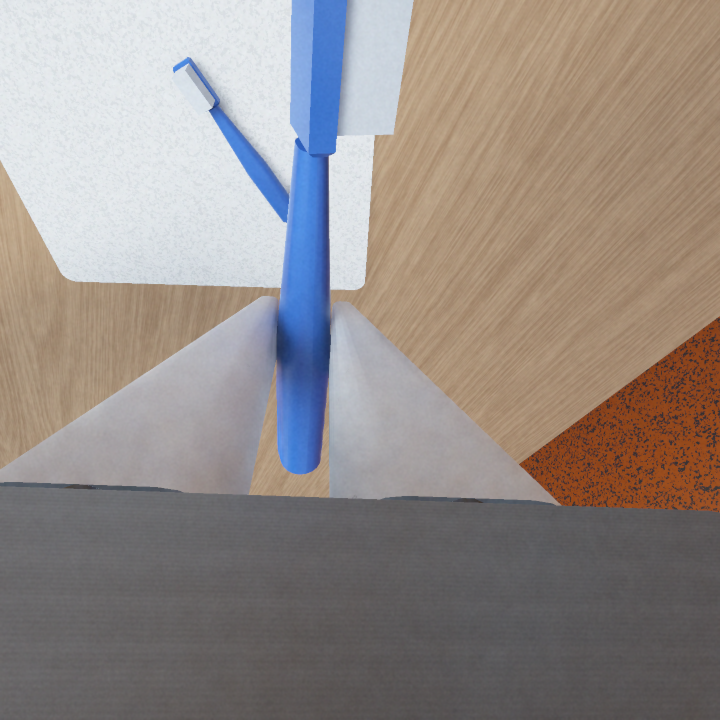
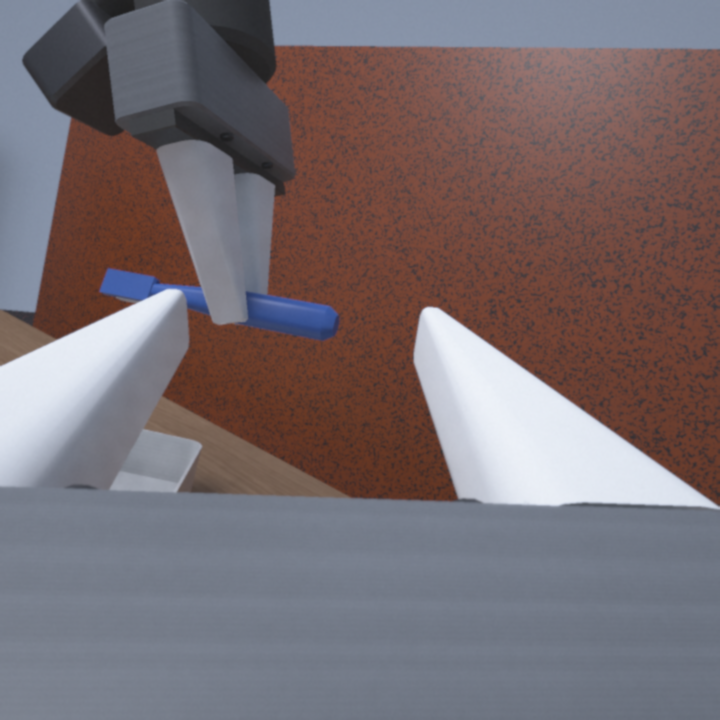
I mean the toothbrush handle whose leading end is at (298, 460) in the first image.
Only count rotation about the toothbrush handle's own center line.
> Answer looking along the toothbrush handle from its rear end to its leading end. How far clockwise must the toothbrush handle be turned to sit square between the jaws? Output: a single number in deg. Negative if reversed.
18
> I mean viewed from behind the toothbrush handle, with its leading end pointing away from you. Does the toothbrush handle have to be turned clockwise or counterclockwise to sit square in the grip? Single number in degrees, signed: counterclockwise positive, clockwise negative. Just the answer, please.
-18
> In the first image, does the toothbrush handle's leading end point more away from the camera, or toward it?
Away
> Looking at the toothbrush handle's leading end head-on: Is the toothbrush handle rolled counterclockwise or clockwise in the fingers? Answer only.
Clockwise
